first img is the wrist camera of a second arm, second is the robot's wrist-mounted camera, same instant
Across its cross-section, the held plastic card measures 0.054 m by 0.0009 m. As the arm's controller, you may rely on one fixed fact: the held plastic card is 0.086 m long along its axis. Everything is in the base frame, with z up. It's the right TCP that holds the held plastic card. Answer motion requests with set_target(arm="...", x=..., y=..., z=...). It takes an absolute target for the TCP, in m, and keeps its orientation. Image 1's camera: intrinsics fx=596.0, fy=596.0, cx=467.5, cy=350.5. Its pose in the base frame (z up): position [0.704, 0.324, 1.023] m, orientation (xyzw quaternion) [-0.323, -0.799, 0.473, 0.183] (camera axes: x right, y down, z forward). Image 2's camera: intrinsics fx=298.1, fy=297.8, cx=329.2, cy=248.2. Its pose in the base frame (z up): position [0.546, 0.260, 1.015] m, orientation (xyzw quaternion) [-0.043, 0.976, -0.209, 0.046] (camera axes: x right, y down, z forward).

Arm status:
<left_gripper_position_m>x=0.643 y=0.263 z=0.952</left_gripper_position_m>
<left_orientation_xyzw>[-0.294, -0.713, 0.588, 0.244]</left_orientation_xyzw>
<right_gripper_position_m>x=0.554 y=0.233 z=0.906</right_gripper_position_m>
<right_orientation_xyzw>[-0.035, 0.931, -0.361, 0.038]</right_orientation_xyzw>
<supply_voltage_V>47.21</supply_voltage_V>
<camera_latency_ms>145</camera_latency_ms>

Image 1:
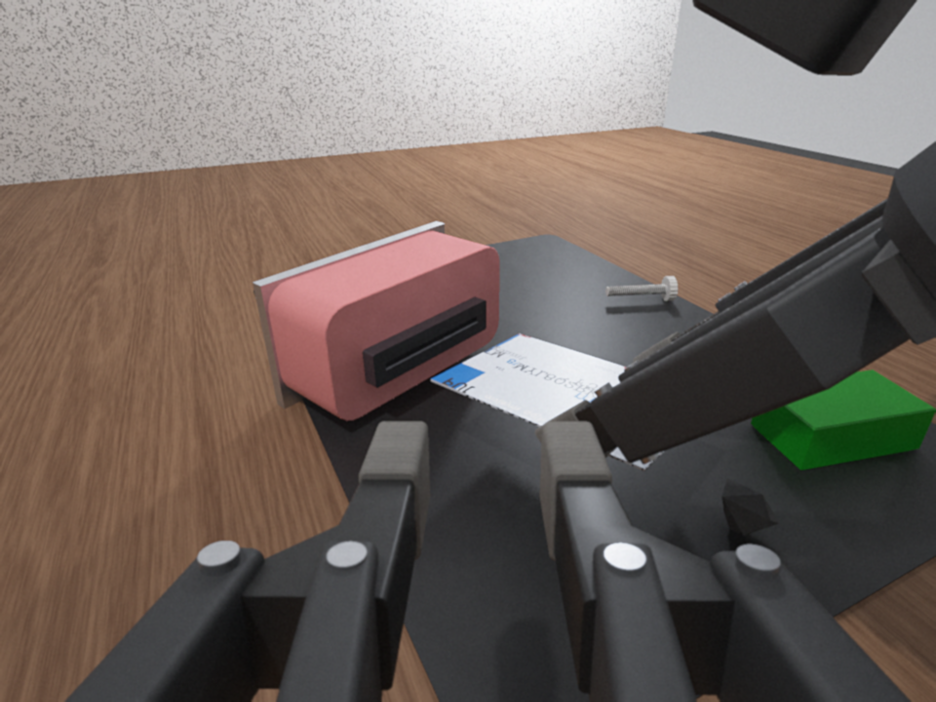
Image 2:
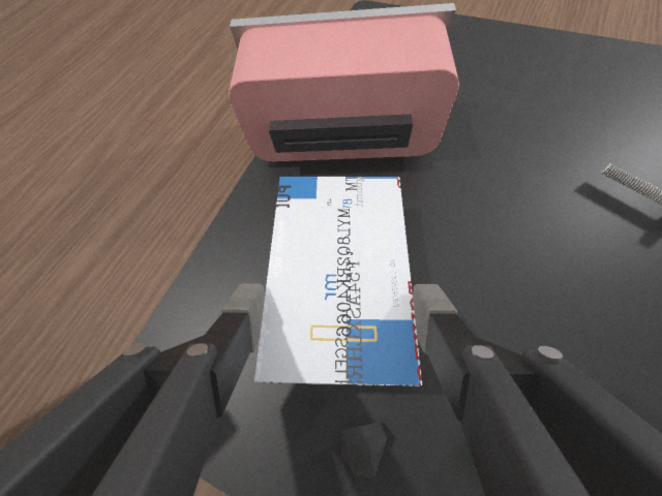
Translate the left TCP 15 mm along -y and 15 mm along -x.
set_target(arm="left", x=0.628, y=0.248, z=0.952)
